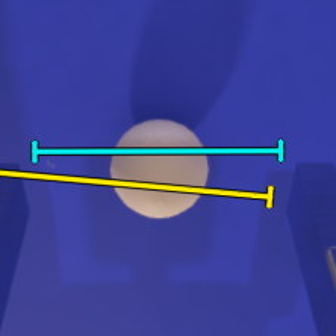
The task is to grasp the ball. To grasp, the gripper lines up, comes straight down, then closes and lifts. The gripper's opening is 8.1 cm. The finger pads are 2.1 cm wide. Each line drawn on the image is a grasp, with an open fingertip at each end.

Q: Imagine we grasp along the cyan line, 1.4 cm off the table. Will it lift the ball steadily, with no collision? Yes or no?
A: Yes
